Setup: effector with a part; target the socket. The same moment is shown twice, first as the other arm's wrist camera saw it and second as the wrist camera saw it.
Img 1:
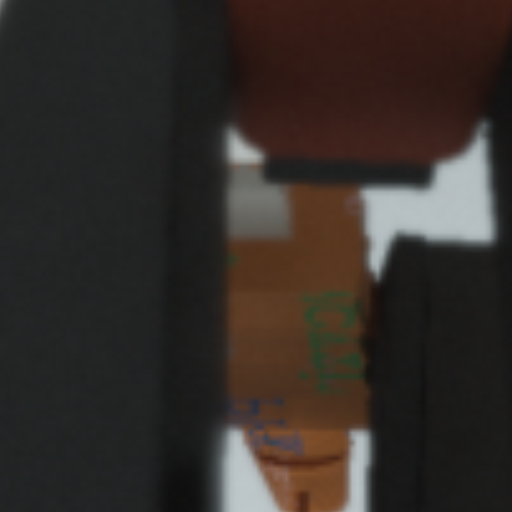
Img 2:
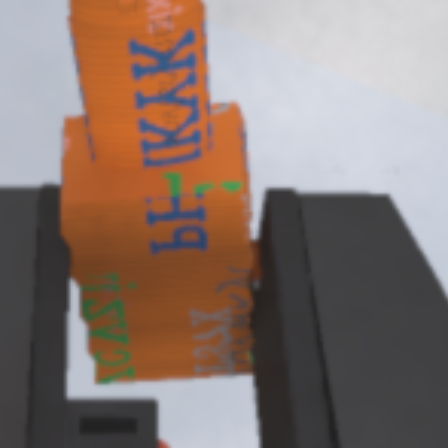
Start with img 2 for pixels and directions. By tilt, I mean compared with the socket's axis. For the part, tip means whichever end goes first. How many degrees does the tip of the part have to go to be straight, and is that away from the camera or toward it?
8°, toward the camera
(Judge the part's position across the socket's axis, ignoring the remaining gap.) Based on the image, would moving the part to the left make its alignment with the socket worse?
No
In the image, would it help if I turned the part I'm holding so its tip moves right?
No
